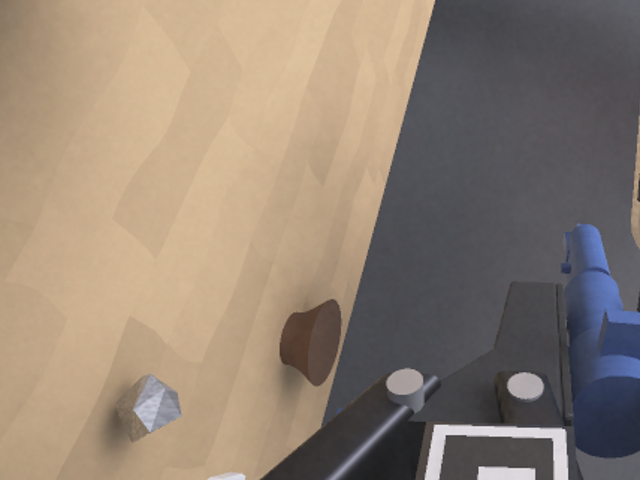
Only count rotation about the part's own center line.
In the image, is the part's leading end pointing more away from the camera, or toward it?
away
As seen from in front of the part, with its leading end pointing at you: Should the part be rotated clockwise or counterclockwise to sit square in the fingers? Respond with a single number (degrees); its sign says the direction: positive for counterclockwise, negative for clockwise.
-5.7
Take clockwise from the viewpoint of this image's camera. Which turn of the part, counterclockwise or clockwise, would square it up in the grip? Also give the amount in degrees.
5.7° counterclockwise
